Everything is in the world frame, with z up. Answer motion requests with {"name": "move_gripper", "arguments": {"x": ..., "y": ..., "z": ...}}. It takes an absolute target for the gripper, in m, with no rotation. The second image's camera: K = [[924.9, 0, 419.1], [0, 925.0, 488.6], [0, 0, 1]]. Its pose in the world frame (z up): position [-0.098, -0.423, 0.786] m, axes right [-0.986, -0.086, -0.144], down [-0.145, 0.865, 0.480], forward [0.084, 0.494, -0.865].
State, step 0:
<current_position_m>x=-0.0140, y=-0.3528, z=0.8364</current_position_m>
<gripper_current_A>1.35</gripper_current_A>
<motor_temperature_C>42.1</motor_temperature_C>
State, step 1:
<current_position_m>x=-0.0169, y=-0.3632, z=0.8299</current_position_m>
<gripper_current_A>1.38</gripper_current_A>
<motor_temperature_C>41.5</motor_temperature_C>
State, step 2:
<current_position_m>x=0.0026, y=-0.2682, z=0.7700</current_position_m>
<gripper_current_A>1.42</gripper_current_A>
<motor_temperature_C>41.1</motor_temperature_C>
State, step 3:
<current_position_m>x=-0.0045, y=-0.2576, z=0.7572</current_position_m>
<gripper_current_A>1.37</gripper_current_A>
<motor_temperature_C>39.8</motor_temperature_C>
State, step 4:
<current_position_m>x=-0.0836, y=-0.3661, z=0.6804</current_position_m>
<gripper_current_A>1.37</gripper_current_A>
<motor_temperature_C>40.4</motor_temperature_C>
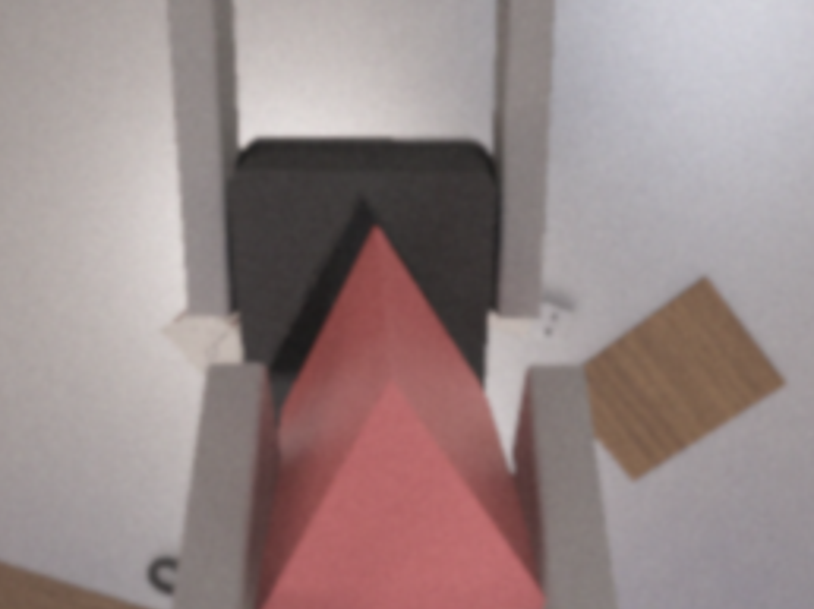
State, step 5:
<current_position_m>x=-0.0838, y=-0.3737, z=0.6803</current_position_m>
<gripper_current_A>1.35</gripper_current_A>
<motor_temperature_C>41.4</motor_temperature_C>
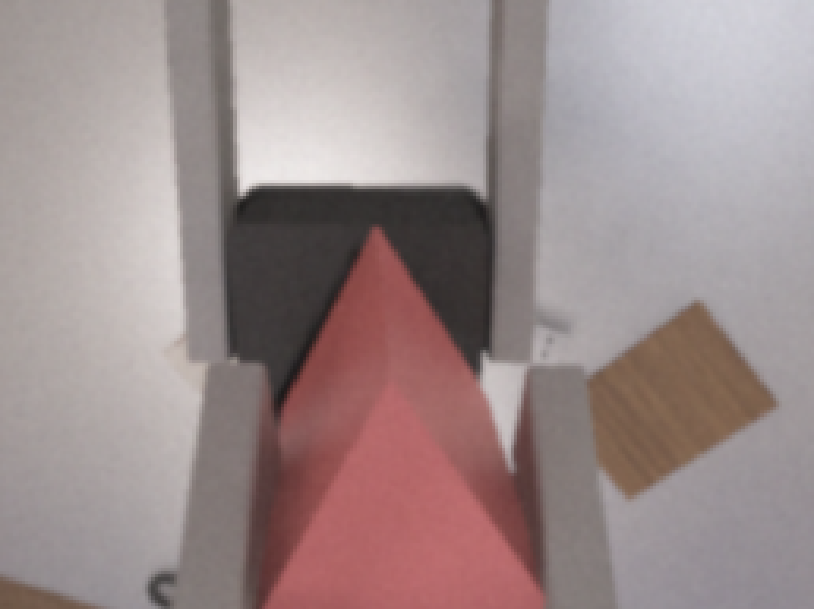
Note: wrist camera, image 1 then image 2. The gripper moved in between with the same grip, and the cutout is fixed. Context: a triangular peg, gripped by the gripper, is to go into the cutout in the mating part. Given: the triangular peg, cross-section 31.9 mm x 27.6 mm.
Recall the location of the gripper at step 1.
x=-0.0169, y=-0.3632, z=0.8299
